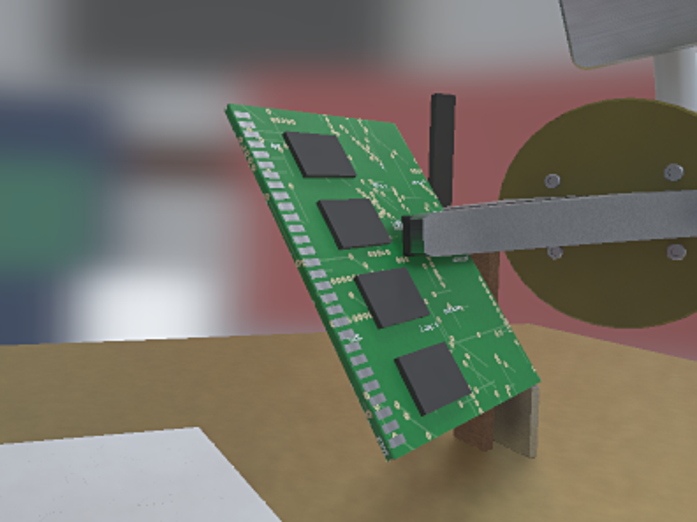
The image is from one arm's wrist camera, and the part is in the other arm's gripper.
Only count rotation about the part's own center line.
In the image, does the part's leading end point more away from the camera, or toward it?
toward
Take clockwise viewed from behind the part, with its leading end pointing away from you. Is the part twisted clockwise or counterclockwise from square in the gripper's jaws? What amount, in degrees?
clockwise, 29°
